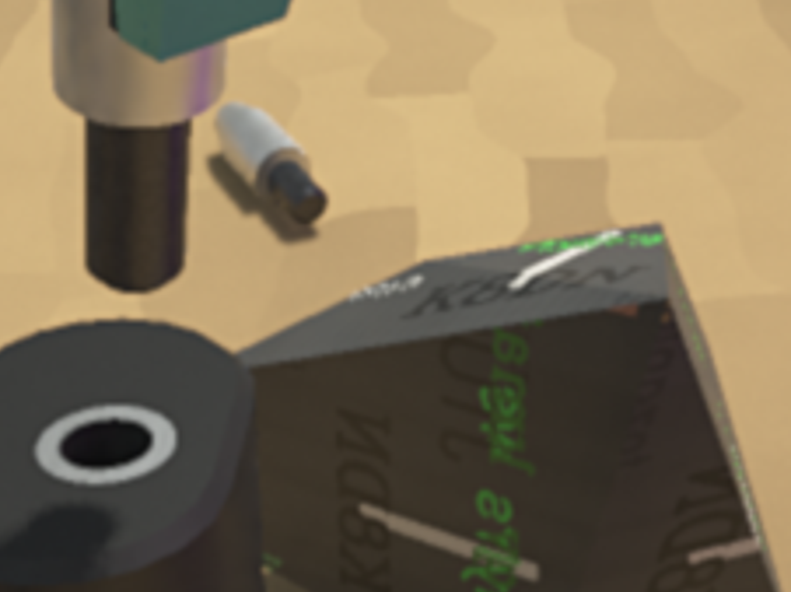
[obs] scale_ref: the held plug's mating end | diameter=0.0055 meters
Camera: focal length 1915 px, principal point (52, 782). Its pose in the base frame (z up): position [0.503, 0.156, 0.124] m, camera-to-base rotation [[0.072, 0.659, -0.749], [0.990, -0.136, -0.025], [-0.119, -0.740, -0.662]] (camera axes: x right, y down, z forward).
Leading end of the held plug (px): (134, 274)
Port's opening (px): (106, 444)
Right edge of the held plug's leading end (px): (169, 273)
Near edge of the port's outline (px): (108, 470)
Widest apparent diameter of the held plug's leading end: 71 px
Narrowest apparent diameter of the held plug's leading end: 40 px
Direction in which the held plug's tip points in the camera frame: [0.01, 0.67, 0.74]
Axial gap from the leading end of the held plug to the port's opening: 12.9 mm
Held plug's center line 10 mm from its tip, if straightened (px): (116, 93)
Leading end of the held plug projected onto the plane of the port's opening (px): (154, 477)
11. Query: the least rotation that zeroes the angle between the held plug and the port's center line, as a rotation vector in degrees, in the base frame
[6, -6, 0]
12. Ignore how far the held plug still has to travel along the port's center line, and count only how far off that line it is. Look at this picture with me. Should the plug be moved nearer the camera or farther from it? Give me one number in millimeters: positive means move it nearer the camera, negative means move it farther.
-4.2 mm
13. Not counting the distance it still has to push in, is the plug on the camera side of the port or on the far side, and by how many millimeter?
On the camera side, 4.2 mm.
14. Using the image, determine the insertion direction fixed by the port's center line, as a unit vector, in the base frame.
[0.00, 0.00, -1.00]
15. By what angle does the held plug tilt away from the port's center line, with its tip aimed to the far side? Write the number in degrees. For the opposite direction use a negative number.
+6
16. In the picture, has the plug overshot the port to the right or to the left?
It has overshot to the right.
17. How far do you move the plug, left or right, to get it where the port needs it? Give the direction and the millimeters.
2.6 mm left
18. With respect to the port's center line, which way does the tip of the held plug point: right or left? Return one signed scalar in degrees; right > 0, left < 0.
-6
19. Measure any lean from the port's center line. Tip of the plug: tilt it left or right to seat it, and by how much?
Right by 6°
